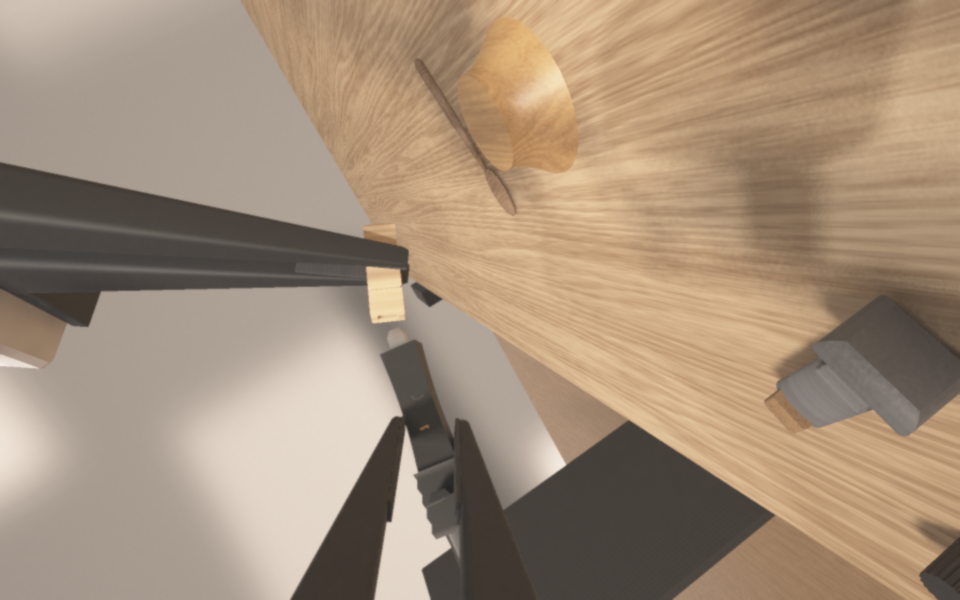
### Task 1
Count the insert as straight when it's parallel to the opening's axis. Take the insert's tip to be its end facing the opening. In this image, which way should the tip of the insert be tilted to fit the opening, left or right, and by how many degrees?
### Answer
Right, 12 degrees
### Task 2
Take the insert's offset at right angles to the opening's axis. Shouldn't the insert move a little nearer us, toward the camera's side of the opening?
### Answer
Yes
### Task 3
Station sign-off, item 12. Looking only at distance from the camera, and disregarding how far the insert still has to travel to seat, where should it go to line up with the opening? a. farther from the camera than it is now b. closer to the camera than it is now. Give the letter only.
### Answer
b
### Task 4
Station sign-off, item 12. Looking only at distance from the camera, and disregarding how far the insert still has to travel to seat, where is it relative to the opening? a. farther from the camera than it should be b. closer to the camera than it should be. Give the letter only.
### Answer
a
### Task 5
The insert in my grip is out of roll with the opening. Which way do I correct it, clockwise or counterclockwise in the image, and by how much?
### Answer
Clockwise, by 19°.
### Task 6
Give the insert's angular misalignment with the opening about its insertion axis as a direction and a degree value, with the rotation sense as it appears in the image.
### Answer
anticlockwise 19 deg
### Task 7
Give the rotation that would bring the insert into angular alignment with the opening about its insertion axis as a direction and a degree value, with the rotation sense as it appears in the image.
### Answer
clockwise 19 deg
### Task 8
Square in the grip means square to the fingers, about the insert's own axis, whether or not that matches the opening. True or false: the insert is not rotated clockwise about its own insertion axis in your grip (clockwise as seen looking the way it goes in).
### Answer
True
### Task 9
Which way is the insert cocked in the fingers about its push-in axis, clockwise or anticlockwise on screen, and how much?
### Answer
anticlockwise, 18°
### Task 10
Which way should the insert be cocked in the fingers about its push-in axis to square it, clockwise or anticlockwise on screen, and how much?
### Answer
clockwise, 18°
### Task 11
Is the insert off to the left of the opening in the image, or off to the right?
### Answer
It's off to the right.
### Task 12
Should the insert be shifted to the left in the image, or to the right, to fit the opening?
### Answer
It should be shifted to the left.
